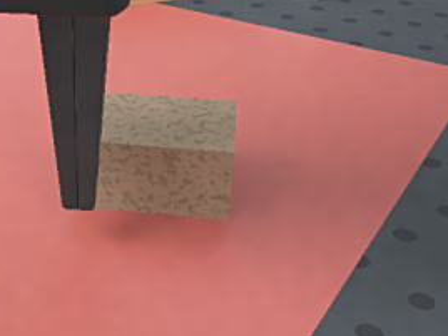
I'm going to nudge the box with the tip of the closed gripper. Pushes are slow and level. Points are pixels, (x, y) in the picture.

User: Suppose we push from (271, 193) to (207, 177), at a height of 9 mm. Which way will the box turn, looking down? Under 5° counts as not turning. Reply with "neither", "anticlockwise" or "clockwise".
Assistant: neither
